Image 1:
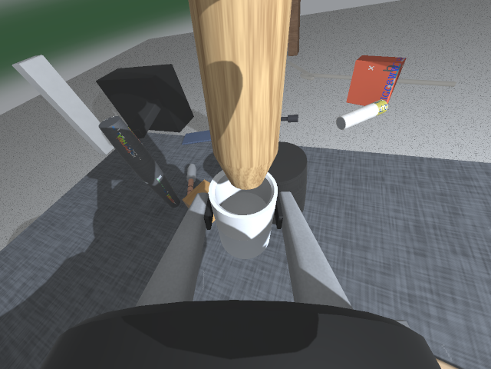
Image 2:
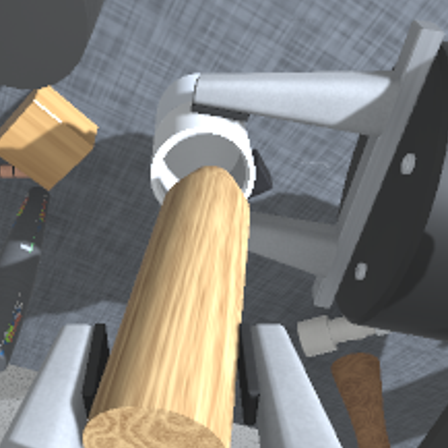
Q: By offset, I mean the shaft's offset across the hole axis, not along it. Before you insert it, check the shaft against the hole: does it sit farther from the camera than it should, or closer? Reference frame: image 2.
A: Closer
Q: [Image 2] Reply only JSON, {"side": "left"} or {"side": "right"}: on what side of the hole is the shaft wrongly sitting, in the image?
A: {"side": "right"}
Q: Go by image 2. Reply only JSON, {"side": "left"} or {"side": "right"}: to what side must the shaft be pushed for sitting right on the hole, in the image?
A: {"side": "left"}
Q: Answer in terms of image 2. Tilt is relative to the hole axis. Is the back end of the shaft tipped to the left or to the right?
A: left
